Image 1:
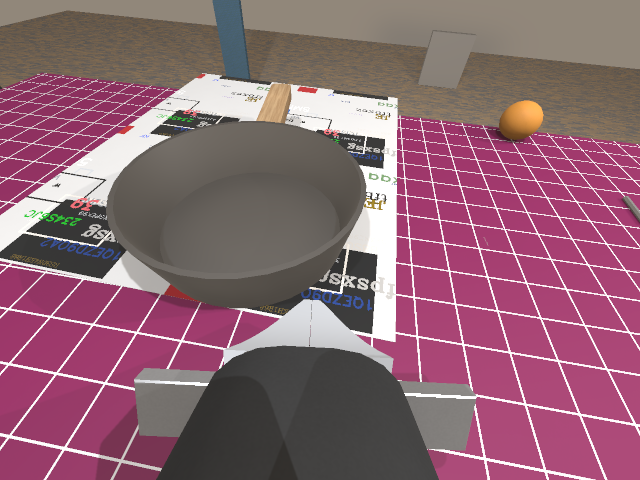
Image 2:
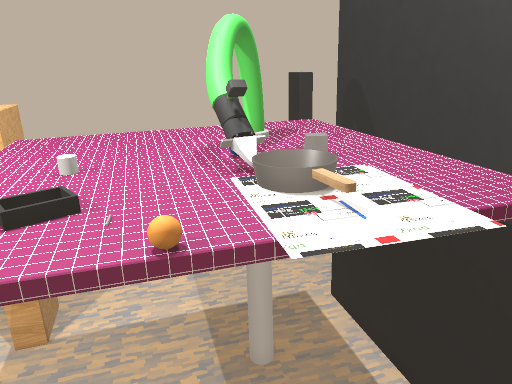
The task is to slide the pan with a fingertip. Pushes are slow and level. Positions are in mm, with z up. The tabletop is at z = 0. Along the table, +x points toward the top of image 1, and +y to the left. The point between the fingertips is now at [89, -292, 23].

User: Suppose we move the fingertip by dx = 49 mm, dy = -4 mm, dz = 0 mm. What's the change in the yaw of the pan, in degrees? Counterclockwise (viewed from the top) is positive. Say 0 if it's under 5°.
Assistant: 12

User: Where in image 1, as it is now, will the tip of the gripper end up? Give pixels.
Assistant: [318, 242]

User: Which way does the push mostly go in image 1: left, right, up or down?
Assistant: up

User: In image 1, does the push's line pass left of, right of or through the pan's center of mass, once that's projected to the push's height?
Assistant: Right of it
